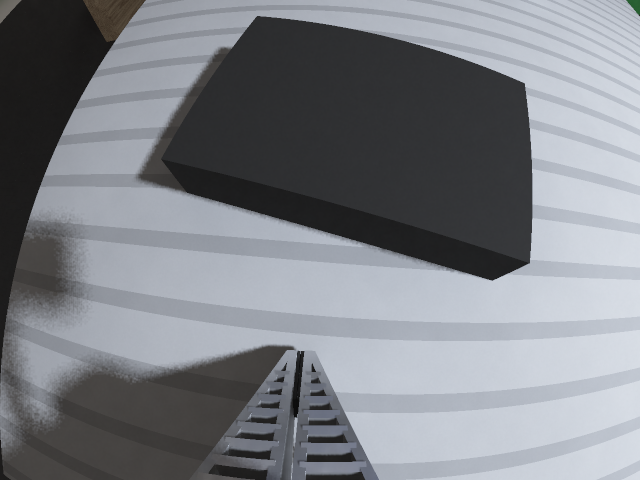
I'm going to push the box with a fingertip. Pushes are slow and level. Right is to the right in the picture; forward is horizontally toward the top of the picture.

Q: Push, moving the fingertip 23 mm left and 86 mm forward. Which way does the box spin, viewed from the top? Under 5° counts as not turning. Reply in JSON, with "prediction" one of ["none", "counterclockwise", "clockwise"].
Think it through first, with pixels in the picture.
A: The push goes from (301, 360) to (257, 172).
In the picture, it goes mostly up.
The center of mass is at (367, 124). Projected to the push's height, it's at (365, 136).
The push's line passes left of the center of mass.
Pushing up, left of the center of mass, turns it clockwise.
Answer: {"prediction": "clockwise"}
